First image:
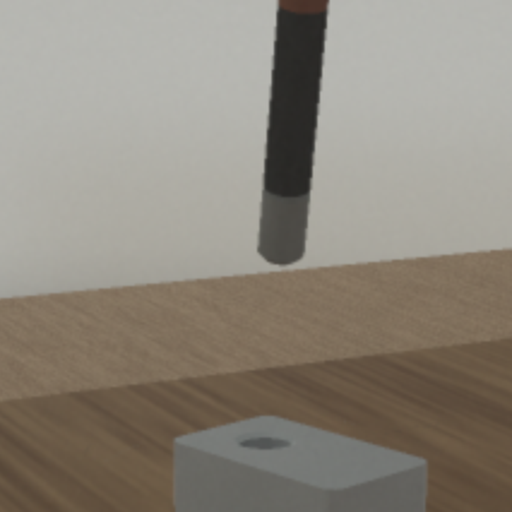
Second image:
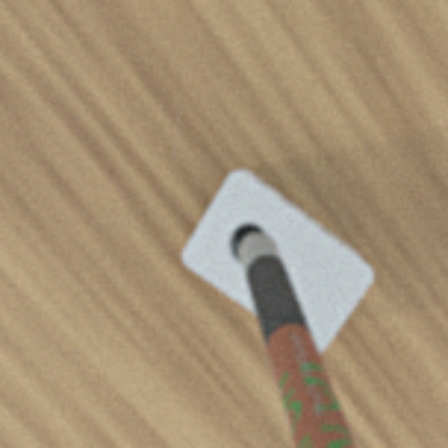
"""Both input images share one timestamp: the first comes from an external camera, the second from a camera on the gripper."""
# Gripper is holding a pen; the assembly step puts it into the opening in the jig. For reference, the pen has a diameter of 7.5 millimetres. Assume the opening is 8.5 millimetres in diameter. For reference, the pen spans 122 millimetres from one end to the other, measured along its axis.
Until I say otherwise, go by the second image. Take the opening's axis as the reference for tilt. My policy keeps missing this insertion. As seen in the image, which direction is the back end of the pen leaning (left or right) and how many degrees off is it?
Right, 7 degrees
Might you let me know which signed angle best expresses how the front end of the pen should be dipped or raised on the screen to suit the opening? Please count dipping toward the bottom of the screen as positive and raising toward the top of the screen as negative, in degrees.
+15°
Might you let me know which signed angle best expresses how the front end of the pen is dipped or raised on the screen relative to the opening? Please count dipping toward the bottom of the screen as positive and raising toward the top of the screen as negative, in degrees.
-15°
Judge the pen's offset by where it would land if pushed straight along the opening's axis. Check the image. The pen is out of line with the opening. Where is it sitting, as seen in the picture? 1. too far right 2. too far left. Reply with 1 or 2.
1
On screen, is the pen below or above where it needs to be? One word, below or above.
above
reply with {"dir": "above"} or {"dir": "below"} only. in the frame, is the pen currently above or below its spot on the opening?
{"dir": "above"}
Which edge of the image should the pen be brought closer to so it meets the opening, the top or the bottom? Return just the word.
bottom
